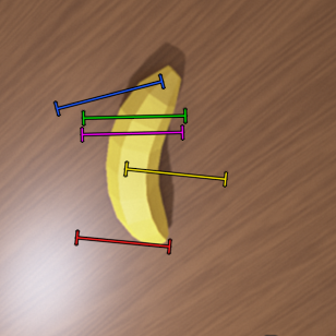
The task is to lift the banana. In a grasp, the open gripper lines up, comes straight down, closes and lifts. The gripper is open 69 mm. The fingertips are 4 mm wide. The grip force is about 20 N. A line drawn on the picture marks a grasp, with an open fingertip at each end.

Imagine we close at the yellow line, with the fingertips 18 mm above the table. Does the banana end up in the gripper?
No.
